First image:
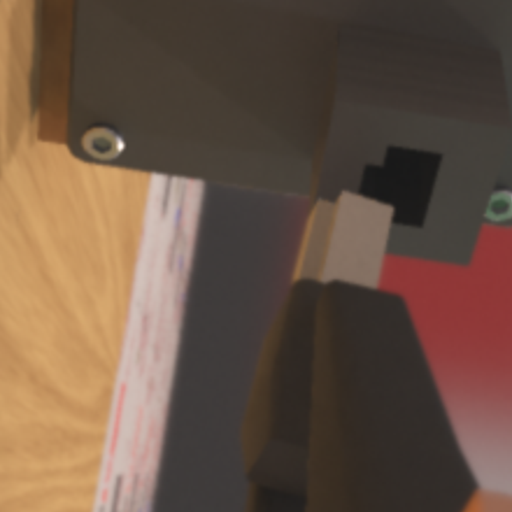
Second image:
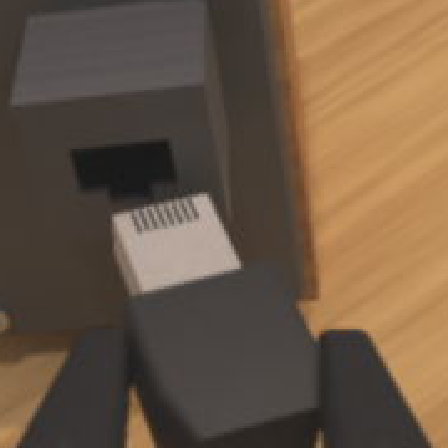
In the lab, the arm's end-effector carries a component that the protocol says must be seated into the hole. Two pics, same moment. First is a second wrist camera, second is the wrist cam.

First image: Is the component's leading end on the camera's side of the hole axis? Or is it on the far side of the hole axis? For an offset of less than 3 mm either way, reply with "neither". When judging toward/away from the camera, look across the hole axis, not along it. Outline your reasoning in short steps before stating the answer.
The first image: tip at (355, 221), hole at (405, 187)
The second image: tip at (159, 222), hole at (124, 167)
Let g be the gap along the axis, d the offset away from the first image's camera, and s the offset to the right in the first image
s ≈ -6.4 mm
In the first image it looks 4.1 mm out along the axis: 0.6 g + 0.8 d + 0.03 s = 4.1
In the second image it looks 6.3 mm out along the axis: 0.64 g - 0.33 d - 0.69 s = 6.3
Solving: g = 4.1 mm, d = 2.3 mm
=> neither
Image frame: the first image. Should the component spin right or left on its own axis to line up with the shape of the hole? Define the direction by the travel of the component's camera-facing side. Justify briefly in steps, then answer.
Across its tip, its midline runs from (322, 210) to (387, 232)
Matched to the hole, that would run from (321, 213) to (389, 229)
So it's rolled about 8° right
=> Left
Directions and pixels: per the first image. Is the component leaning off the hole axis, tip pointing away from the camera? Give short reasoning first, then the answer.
Tip at (355, 221)
30 mm back along its center line: (305, 438)
If it were straight, that would be at (350, 396)
The difference has a component of 54.1 px away from the camera
At about 6.33 px/mm, that's 54.1 / 6.33 = 8.5 mm
Its tail end leans asin(8.5 / 30) = 16° that way, so its tip points towards the camera
=> No
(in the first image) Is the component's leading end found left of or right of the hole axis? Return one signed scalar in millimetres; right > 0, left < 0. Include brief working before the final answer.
Tip at (355, 221), hole at (405, 187)
Gap along the axis ≈ 4.1 mm
Pushed straight in, it lands at (355, 201)
Its miss has a component of 50.1 px left
Scale that way ≈ 7.83 px/mm
Offset = 50.1 / 7.83 = 6.4 mm
=> -6.4
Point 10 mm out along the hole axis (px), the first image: (407, 237)
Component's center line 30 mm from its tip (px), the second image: (245, 419)
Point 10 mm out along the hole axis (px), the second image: (119, 223)
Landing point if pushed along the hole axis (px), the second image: (161, 200)
